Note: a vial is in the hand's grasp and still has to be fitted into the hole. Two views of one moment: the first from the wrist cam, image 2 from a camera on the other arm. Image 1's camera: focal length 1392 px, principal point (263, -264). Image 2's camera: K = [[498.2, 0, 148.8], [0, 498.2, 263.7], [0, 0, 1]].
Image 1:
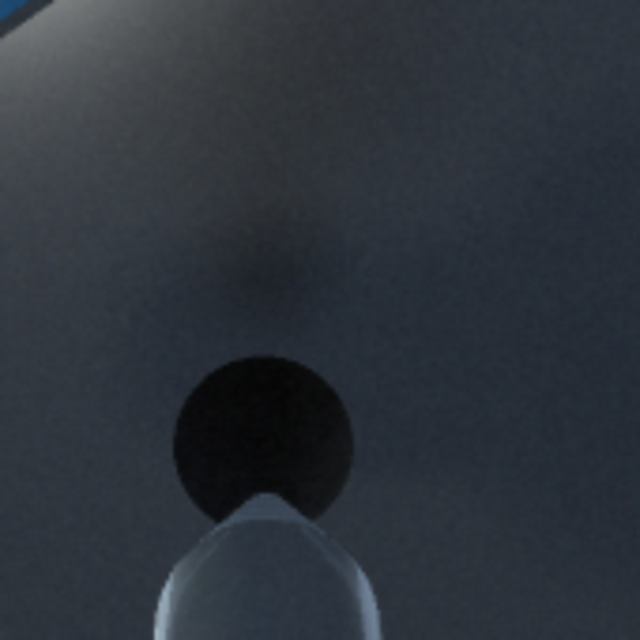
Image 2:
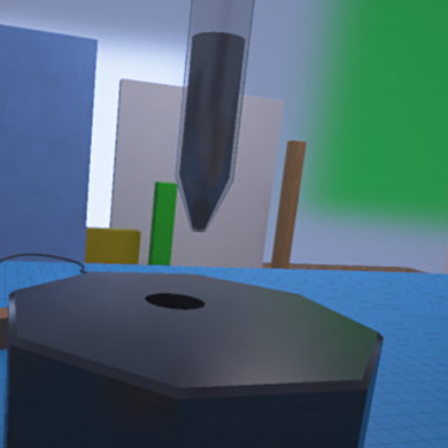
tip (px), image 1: (266, 517)
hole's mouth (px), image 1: (263, 445)
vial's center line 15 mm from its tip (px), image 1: (267, 599)
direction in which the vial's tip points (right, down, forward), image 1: [0.00, 0.00, 1.00]
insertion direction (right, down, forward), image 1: [0.00, 0.00, 1.00]
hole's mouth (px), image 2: (174, 300)
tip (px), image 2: (198, 231)
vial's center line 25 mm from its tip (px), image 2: (205, 164)
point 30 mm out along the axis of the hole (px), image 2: (182, 226)
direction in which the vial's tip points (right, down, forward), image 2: [-0.08, 0.98, 0.19]
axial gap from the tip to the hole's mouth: 29.0 mm
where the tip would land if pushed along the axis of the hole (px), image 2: (190, 303)
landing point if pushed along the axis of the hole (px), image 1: (265, 396)

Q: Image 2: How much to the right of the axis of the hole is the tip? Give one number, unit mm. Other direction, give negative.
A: 6.4

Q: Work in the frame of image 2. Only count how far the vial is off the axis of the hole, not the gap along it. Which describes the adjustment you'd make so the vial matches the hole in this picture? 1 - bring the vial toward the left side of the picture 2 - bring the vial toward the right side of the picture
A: 1

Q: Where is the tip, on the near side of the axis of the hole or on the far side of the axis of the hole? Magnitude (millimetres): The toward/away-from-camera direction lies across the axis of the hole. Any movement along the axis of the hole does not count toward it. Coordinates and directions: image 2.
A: near side, 1.9 mm

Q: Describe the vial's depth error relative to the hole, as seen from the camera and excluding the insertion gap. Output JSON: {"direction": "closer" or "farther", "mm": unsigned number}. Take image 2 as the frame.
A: {"direction": "closer", "mm": 1.9}

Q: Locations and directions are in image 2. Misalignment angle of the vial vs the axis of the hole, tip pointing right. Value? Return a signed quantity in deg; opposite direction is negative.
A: 0
